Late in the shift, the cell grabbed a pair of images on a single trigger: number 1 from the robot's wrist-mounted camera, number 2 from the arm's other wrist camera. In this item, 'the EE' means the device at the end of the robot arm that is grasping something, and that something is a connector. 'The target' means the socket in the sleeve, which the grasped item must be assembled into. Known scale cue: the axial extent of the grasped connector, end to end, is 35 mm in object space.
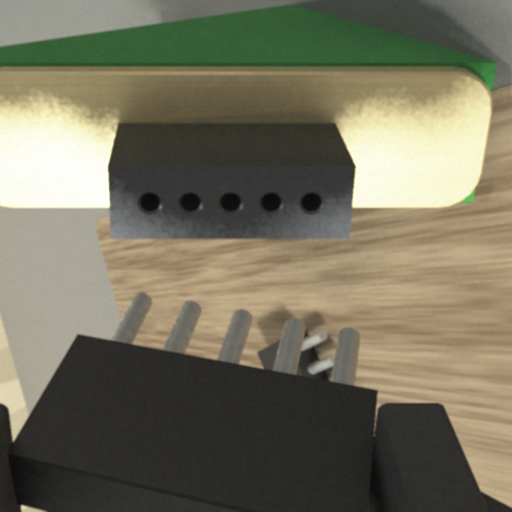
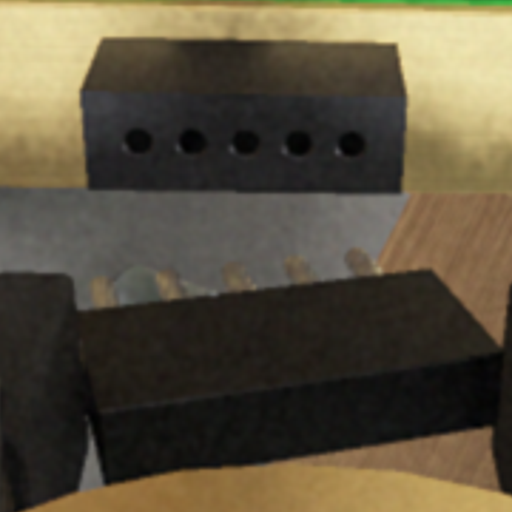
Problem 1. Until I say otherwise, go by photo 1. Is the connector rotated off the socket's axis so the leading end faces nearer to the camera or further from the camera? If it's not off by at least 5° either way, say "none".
none

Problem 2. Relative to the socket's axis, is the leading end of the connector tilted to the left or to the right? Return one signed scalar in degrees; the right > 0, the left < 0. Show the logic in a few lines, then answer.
Leading end at [242, 317]
30 mm back along its center line: [188, 480]
If it were straight, that would be at [258, 470]
The difference has a component of 70.5 px to the left
At about 8.53 px/mm, that's 70.5 / 8.53 = 8.3 mm
Its back end leans asin(8.3 / 30) = 16° that way, so its leading end points to the right
So: 16
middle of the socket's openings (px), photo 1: [230, 203]
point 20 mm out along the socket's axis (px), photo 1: [236, 255]
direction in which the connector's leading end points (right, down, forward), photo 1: [0.27, -0.48, 0.84]
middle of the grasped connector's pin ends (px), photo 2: [232, 272]
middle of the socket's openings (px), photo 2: [245, 144]
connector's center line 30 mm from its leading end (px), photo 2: [297, 392]
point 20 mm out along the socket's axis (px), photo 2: [239, 205]
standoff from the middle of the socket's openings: 38.0 mm
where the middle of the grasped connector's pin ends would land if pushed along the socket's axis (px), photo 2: [244, 144]
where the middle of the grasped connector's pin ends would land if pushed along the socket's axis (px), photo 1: [231, 203]
